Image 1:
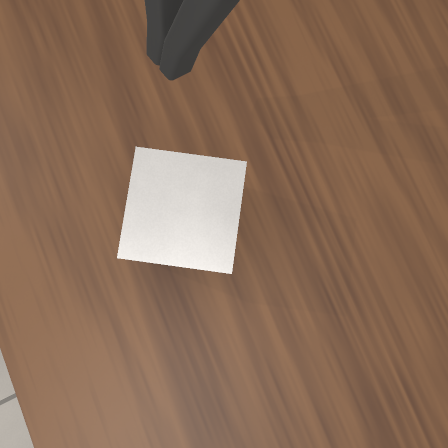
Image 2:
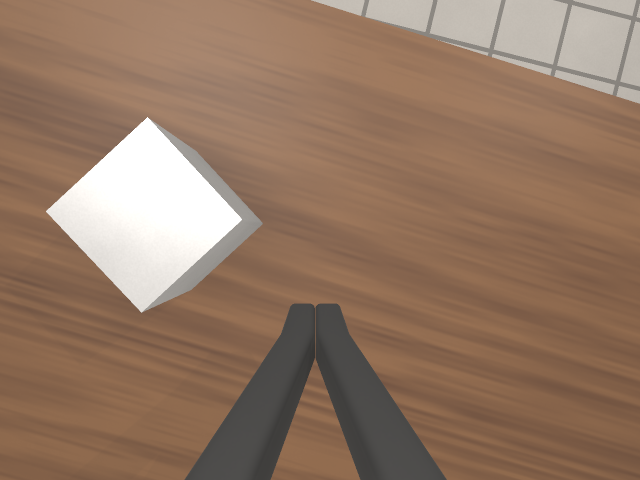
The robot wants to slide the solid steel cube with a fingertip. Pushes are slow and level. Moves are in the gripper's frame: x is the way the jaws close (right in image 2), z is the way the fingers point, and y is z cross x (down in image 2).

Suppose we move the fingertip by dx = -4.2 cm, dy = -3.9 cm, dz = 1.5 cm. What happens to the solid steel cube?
It slides, and turns counterclockwise by about 25° (seen from above).
